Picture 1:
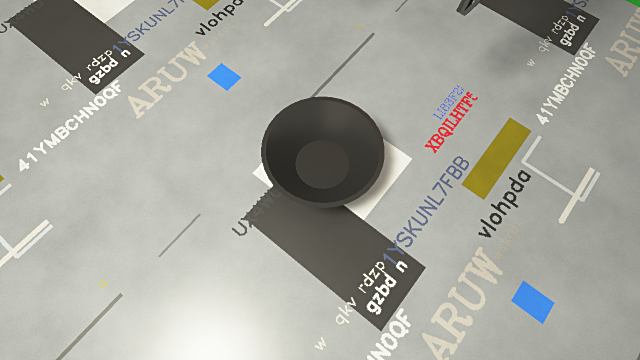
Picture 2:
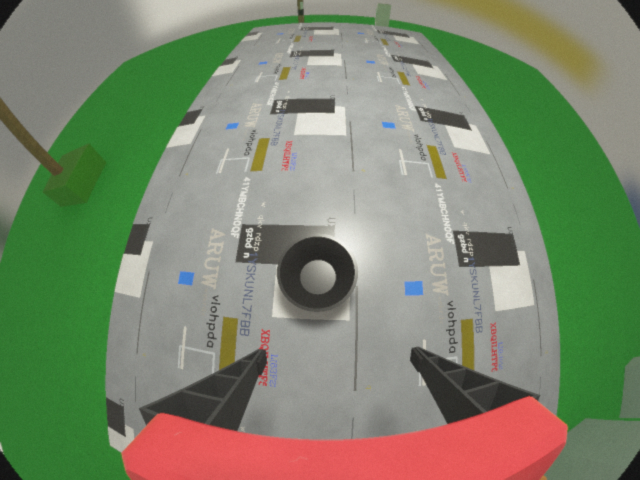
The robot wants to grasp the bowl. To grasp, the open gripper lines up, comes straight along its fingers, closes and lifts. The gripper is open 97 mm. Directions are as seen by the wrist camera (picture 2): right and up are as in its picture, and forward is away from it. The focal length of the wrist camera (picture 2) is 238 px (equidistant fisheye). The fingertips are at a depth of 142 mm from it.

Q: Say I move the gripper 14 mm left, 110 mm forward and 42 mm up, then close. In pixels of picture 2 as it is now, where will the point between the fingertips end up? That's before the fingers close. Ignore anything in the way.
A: (319, 273)

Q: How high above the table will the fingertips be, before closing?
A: 25 mm

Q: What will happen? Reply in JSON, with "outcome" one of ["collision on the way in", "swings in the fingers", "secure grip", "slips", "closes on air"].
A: {"outcome": "secure grip"}

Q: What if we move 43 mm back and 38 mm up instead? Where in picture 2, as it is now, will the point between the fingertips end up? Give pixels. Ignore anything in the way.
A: (349, 330)

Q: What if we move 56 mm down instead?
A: (337, 419)
